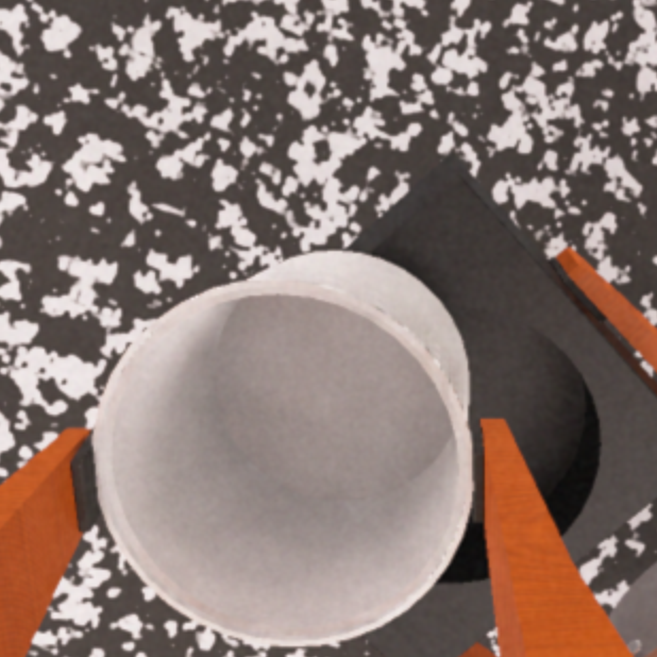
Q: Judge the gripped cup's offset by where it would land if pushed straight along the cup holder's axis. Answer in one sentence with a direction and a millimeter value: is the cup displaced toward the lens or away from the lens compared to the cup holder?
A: It is displaced 18 mm toward the lens.
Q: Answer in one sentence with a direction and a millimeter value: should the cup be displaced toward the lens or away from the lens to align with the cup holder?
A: It should be displaced 18 mm away from the lens.
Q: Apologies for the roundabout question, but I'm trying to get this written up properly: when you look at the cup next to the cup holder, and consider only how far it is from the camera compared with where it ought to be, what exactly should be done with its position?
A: Move it farther from the camera
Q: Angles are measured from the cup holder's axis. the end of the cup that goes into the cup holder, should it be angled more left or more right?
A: left
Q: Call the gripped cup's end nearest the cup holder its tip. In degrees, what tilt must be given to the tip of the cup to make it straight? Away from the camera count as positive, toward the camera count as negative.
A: -5°
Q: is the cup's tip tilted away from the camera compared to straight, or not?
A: yes
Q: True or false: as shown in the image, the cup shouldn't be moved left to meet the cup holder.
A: True
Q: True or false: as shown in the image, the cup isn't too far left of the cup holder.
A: False
